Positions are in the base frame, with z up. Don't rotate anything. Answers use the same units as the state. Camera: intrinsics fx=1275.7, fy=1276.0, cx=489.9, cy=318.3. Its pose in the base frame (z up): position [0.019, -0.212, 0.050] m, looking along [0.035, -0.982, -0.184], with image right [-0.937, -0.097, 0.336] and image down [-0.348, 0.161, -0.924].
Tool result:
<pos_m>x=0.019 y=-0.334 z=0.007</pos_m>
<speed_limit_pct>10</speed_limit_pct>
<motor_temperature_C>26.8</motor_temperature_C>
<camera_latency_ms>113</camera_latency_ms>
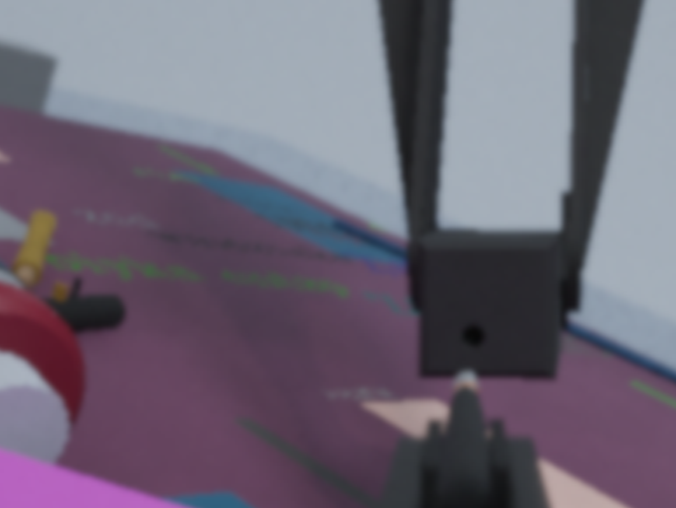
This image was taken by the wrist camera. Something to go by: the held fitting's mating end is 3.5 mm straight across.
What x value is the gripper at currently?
0.019

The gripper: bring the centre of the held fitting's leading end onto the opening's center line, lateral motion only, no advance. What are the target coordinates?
x=0.021 y=-0.334 z=0.011
